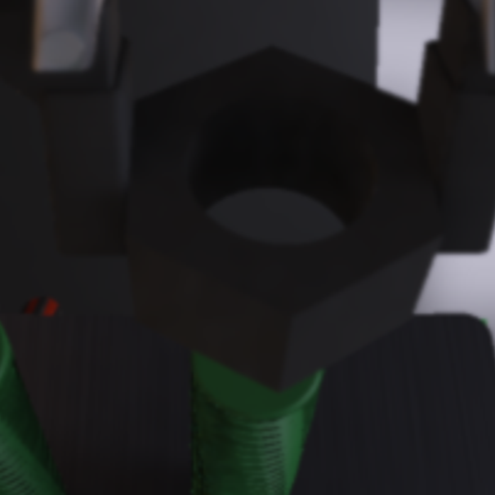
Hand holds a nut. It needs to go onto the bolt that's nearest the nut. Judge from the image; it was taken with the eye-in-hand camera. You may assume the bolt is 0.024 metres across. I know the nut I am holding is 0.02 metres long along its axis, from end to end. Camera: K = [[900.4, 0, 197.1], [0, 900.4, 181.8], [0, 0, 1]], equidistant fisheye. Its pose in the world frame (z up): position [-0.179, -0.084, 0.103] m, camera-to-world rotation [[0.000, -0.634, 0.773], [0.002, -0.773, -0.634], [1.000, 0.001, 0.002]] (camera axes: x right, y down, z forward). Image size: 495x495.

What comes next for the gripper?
It's lined up and straight, so guide it straight on.
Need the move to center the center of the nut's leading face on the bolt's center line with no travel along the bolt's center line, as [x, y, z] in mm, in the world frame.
[0.2, 0.0, -0.1]
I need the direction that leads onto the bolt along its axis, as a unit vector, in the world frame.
[0.21, -0.98, 0.00]
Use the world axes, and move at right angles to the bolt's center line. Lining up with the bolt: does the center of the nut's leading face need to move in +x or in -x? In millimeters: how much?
+x, 0.2 mm
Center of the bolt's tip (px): [257, 357]
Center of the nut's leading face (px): [271, 255]
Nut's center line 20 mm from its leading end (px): [281, 166]
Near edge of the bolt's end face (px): [250, 413]
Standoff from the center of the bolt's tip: 32.1 mm
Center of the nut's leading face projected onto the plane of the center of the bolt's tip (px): [258, 358]
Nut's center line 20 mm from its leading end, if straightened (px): [281, 166]
